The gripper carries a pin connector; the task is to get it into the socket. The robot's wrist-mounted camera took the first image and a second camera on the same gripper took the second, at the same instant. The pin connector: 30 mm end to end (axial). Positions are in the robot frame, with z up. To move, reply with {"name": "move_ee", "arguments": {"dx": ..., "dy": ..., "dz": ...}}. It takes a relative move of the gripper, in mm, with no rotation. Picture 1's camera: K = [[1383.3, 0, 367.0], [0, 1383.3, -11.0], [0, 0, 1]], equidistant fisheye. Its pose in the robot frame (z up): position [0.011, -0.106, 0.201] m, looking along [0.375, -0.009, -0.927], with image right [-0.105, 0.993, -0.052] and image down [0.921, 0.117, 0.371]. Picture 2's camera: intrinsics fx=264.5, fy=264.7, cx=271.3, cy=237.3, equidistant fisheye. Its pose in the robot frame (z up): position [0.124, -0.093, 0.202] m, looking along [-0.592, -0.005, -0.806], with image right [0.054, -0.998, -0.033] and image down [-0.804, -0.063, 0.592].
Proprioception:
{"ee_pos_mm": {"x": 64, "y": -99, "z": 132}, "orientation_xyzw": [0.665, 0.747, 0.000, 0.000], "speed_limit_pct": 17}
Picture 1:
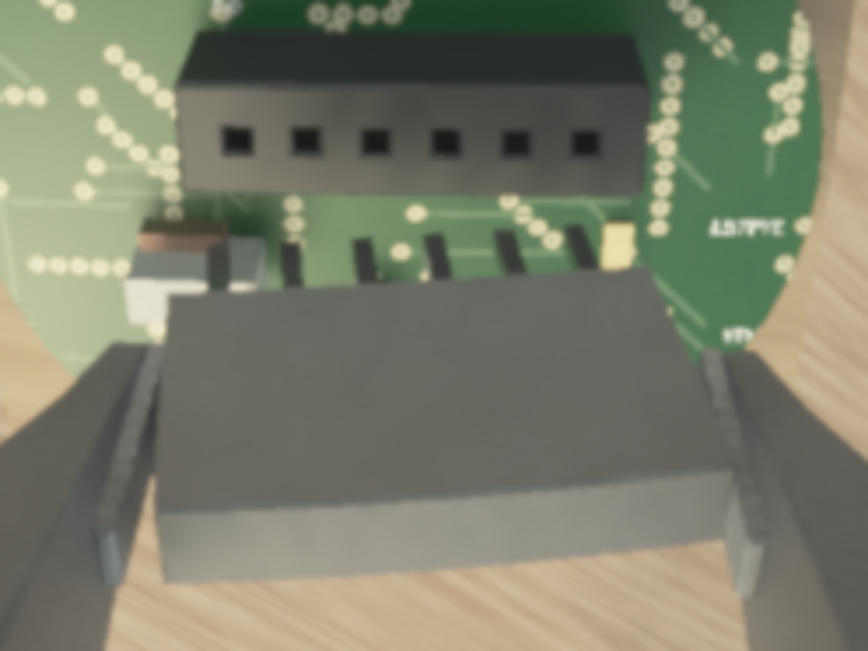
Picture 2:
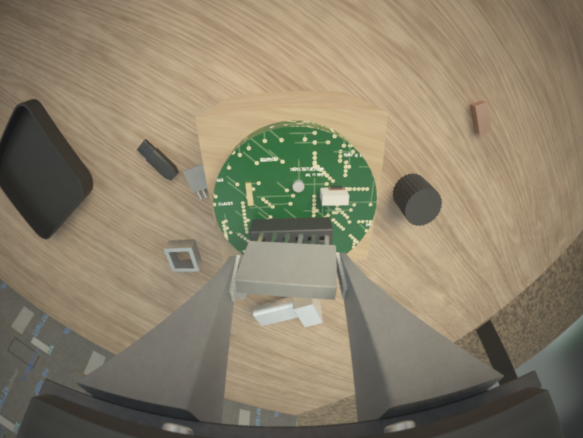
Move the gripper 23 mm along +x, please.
{"name": "move_ee", "arguments": {"dx": 23, "dy": 0, "dz": 0}}
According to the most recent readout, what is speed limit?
17%
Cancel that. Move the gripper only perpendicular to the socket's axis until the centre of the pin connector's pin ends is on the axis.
{"name": "move_ee", "arguments": {"dx": -6, "dy": 0, "dz": 0}}
